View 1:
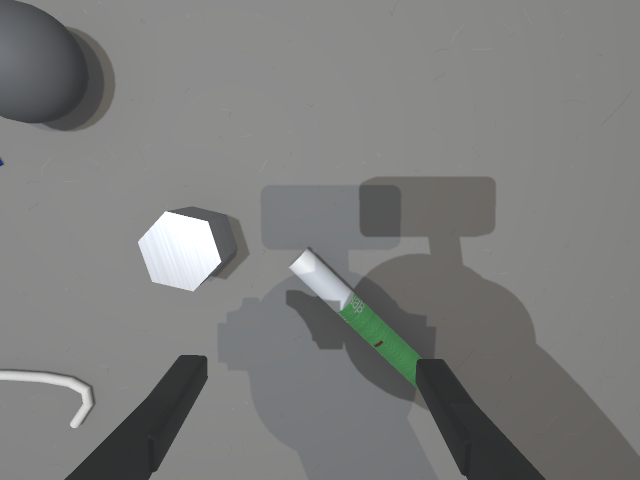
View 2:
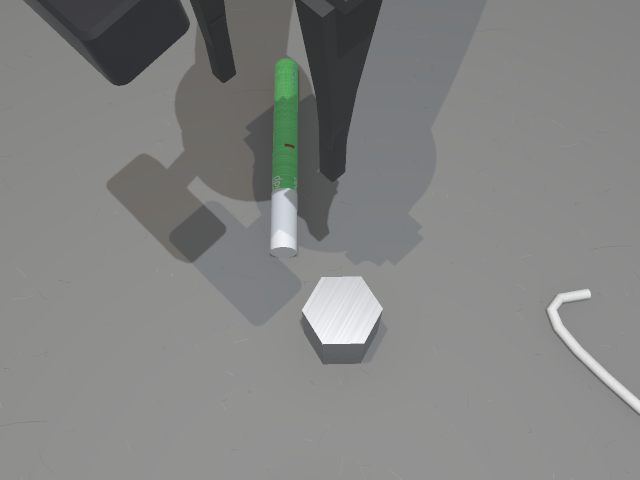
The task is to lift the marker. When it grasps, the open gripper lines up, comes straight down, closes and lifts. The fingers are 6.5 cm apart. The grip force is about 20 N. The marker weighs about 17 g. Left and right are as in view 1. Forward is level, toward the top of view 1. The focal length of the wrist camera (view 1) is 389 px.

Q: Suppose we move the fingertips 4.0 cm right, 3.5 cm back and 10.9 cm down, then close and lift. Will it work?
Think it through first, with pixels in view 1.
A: Open fingertips: (326, 337) and (433, 339)
Their height above the table: 1.3 cm
Way in: clear.
The fingers overlap it by 0.3 cm from their tips.
They meet a corner or a slope.
That's too steep for friction to hold.
Answer: No.

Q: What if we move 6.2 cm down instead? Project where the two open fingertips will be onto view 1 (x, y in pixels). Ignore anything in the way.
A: (244, 305) and (382, 308)

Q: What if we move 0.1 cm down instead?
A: (209, 366) and (414, 369)

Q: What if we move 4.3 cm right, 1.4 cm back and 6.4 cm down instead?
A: (334, 331) and (468, 334)

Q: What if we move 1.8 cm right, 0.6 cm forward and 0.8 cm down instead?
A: (269, 340) and (464, 343)

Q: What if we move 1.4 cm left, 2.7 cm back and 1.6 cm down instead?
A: (184, 416) and (363, 419)

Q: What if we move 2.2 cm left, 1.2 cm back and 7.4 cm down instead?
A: (205, 321) and (335, 323)

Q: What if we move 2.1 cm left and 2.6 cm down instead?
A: (169, 336) and (341, 339)
